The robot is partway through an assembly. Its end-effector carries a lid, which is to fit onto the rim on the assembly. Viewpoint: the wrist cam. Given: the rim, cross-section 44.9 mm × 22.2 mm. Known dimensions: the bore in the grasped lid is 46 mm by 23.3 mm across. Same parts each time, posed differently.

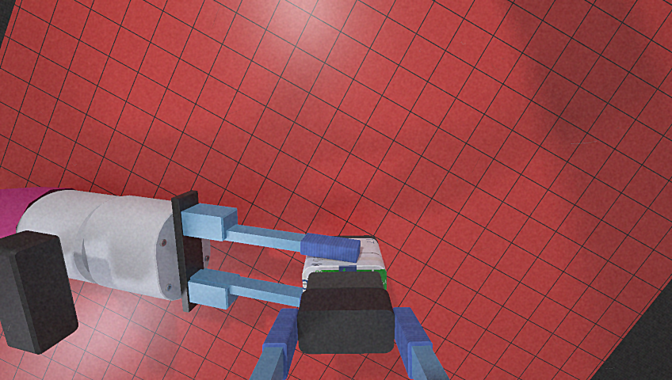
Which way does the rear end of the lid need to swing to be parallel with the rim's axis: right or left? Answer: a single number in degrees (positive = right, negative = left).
0
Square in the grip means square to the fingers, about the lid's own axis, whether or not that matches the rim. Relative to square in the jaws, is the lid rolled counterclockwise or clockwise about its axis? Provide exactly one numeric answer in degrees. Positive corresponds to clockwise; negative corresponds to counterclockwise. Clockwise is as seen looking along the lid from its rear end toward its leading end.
0
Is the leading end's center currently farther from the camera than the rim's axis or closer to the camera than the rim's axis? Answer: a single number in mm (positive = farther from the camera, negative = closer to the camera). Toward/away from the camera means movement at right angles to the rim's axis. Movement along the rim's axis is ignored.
0.0
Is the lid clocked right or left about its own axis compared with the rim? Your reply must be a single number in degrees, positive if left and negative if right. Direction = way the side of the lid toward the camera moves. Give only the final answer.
0
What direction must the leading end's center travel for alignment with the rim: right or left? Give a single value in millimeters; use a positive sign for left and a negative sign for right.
0.0
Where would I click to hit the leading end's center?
[345, 308]
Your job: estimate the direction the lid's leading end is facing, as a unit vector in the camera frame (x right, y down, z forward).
[0.01, -0.26, 0.97]

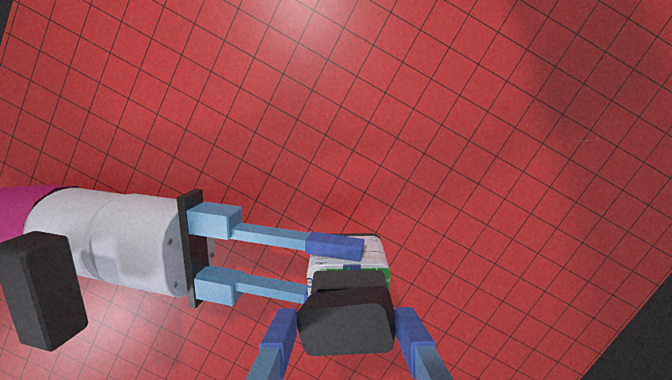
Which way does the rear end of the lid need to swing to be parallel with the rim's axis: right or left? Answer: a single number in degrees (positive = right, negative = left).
15
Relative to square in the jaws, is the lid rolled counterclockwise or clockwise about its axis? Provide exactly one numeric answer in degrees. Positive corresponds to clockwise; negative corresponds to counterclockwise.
-14
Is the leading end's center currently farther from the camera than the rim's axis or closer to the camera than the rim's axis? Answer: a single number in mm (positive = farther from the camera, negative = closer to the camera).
-0.3
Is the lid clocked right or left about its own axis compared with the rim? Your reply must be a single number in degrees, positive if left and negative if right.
15
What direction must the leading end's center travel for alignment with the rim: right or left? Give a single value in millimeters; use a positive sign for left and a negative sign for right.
0.3
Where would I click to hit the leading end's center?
[350, 310]
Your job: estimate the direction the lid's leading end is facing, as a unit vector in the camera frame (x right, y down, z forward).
[0.28, -0.16, 0.95]

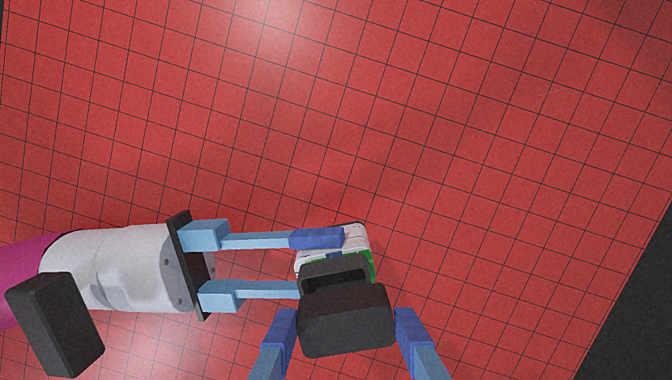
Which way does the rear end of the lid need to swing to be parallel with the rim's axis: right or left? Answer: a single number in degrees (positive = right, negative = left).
-1
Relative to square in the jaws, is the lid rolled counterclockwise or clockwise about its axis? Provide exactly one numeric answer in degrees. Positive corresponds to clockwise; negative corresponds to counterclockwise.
-9
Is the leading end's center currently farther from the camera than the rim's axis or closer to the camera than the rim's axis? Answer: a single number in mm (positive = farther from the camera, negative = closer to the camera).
1.3
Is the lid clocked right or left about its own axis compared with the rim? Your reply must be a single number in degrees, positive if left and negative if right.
-2
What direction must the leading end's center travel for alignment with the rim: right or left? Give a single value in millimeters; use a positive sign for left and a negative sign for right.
5.3
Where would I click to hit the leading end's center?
[344, 307]
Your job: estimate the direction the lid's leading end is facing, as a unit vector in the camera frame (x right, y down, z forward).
[-0.03, -0.32, 0.95]

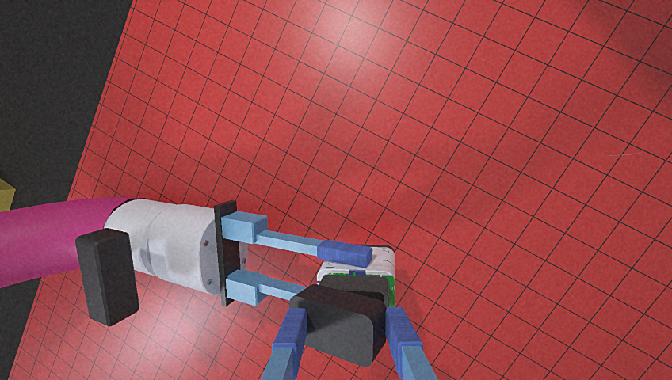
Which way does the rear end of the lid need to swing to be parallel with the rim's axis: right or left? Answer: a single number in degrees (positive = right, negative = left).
19
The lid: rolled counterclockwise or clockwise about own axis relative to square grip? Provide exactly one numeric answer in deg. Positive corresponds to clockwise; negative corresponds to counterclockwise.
2
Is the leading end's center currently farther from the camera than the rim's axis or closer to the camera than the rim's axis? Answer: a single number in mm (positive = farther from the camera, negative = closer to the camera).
-6.0
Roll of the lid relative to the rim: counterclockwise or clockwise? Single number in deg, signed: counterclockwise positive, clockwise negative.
-2
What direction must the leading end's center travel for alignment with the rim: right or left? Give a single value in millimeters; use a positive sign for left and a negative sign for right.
-2.5
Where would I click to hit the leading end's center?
[345, 313]
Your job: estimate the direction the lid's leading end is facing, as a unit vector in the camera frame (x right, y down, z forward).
[0.49, -0.08, 0.87]

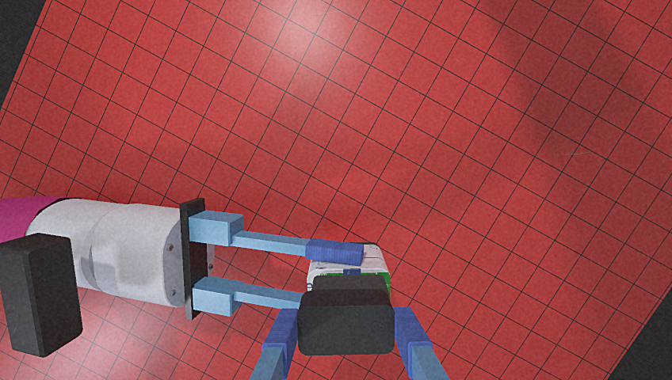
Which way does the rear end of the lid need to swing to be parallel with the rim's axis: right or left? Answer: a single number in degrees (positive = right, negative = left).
-1
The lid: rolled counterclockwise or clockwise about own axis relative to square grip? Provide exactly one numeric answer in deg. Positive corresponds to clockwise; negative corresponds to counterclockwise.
0
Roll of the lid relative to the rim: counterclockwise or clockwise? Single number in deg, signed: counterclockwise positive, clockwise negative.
0
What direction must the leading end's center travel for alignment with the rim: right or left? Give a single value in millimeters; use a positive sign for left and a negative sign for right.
-3.1
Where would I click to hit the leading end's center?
[344, 311]
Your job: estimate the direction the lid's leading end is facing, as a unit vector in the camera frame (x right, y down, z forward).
[0.00, -0.09, 1.00]

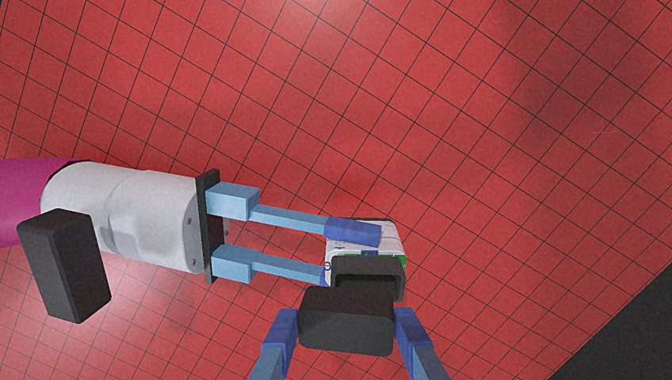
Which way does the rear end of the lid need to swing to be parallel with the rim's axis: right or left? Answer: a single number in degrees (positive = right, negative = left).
8
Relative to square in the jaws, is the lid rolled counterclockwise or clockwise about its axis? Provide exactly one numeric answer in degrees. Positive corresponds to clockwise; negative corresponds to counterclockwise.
0
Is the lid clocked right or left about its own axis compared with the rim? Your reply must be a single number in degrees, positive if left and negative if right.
2
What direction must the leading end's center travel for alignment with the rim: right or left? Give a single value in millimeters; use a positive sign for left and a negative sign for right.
-12.0
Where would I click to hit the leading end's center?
[348, 306]
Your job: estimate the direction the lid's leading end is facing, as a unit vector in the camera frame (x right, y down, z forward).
[0.15, -0.35, 0.92]

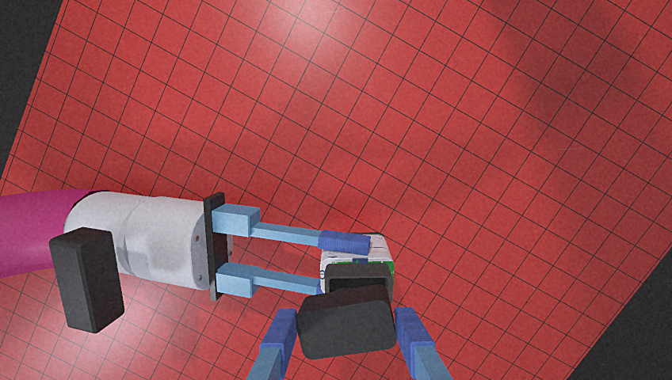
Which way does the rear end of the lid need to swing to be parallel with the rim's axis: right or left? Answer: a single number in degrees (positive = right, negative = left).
5
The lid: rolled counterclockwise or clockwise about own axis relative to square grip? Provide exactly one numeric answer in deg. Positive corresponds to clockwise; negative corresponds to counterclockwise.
-12
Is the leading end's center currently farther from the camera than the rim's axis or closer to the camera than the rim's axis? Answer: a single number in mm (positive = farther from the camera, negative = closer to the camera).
-7.2
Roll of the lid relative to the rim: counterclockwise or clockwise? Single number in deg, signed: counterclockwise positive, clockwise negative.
12
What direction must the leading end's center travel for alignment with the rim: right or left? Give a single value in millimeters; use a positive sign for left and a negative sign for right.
-7.6
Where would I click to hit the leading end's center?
[347, 311]
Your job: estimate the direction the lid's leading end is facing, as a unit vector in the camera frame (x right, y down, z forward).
[0.11, -0.12, 0.99]

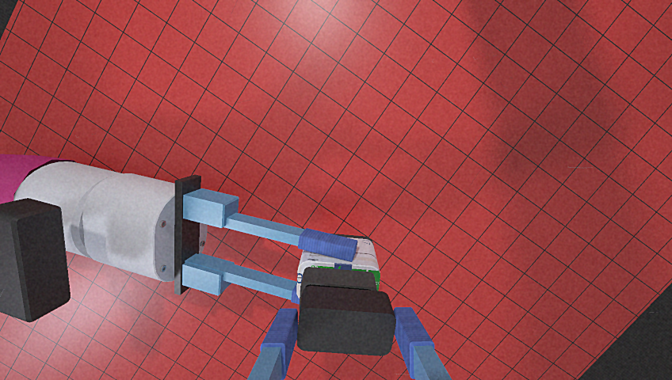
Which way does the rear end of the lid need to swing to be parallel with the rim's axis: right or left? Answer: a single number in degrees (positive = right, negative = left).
-2
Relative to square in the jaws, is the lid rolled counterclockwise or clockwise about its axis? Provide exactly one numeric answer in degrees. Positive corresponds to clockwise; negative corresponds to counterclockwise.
7
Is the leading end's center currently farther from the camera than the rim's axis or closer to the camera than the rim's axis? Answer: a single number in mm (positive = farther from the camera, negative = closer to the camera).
-0.9
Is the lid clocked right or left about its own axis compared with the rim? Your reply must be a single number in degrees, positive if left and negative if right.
-1
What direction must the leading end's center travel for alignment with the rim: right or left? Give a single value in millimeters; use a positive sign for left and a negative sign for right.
3.7
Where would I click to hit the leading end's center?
[344, 308]
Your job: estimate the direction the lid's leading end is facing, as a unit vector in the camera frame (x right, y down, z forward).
[-0.03, -0.27, 0.96]
